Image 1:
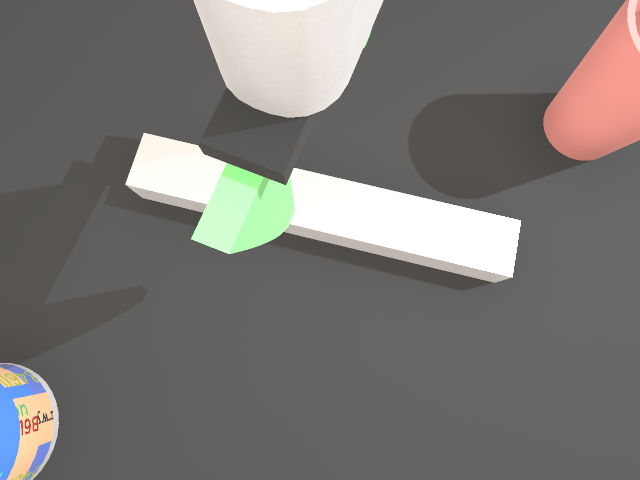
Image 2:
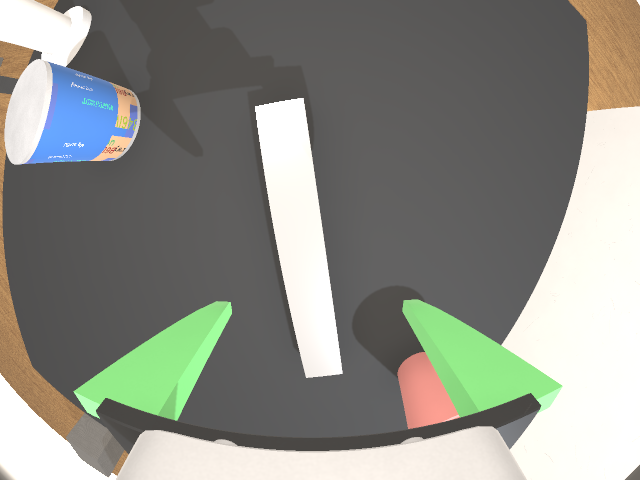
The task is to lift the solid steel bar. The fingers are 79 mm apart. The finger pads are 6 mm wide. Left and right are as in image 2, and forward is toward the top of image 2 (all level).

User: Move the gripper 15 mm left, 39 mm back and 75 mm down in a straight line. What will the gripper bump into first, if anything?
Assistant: Nothing
